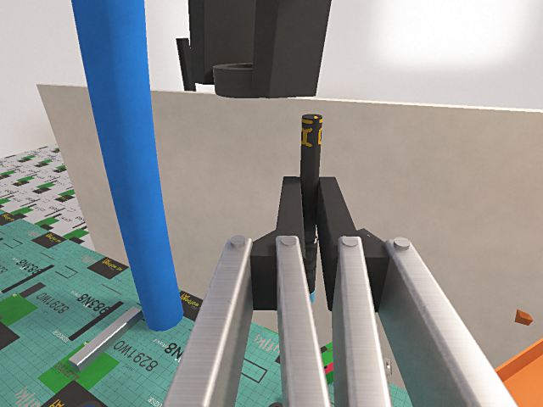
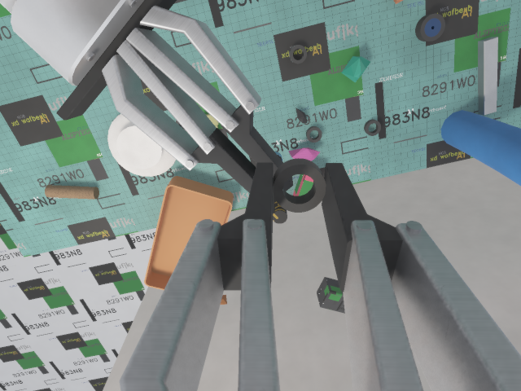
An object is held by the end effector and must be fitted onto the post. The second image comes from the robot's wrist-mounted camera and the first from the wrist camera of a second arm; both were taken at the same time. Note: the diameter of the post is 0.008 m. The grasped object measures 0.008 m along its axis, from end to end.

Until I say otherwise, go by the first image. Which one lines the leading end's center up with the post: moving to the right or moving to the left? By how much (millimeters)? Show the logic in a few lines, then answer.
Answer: Leading end at (249, 92), post at (312, 116)
Gap along the axis ≈ 10.9 mm
Pushed straight on, it lands at (251, 124)
Its miss has a component of 60.8 px to the left
Scale that way ≈ 2.7 px/mm
Offset = 60.8 / 2.7 = 22.5 mm
So: 22.5 mm right

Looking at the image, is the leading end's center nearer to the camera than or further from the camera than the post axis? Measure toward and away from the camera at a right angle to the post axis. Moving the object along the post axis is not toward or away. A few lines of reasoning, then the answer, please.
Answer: The first image: leading end at (249, 92), post at (312, 116)
The second image: leading end at (297, 181), post at (279, 217)
Let g be the gap along the axis, d the offset away from the first image's camera, and s the offset to the right in the first image
s ≈ -22.6 mm
In the first image it looks 7.3 mm out along the axis: 0.98 g + 0.21 d + 0.02 s = 7.3
In the second image it looks 9.6 mm across the axis (right is positive): 0.62 d - 0.79 s = 9.6
Solving: g = 10.8 mm, d = -13.3 mm
So: nearer
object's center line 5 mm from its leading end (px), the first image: (249, 76)
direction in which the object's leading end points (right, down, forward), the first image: [0.00, 0.88, 0.47]
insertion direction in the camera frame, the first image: [0.00, 0.88, 0.47]
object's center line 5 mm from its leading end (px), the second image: (298, 186)
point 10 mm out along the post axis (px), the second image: (280, 227)
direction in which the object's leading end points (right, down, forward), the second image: [0.00, -0.46, 0.89]
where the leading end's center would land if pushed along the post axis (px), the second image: (295, 173)
